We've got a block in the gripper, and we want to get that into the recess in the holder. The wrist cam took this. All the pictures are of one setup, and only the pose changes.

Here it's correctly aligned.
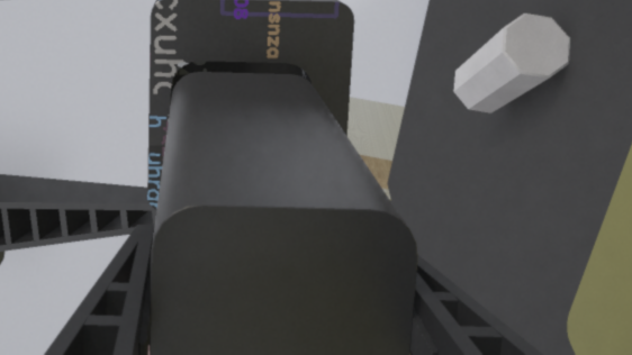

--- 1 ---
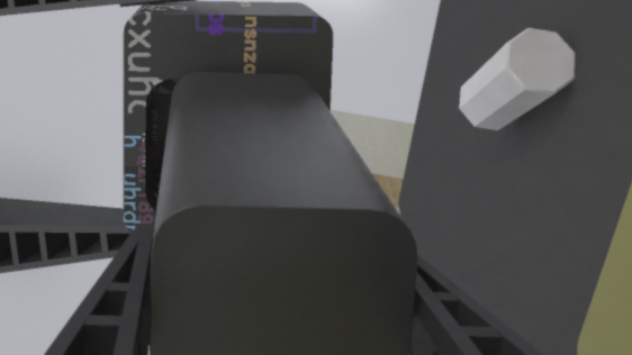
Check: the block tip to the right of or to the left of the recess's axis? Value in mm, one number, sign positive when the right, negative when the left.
6.0
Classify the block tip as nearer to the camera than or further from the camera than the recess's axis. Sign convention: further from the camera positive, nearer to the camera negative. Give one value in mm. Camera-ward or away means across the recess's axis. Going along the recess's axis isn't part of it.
-2.2
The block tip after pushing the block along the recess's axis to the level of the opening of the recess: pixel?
[242, 138]

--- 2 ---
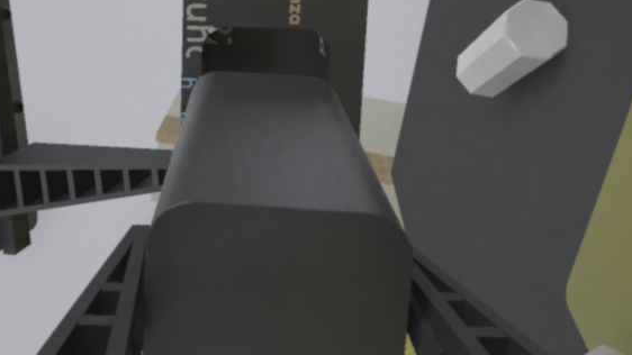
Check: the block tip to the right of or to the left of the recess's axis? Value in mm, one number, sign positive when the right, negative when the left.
-4.9
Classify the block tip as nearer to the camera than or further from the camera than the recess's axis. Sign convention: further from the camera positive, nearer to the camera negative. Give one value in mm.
4.1
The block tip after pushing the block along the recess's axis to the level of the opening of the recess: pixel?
[252, 110]

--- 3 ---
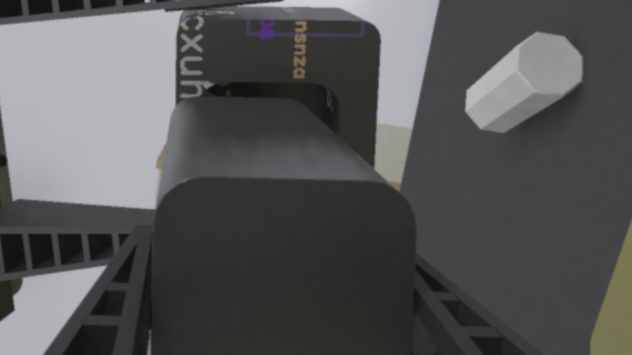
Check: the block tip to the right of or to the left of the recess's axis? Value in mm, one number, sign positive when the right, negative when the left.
-7.2
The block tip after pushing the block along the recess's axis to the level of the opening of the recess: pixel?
[238, 158]

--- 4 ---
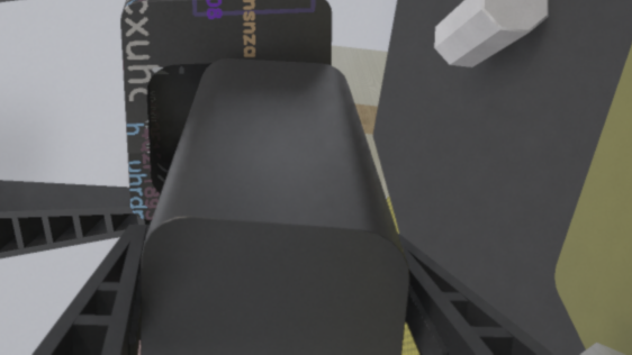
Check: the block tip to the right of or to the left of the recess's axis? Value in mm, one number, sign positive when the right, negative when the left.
11.5
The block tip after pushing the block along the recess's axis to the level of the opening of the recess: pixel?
[268, 122]
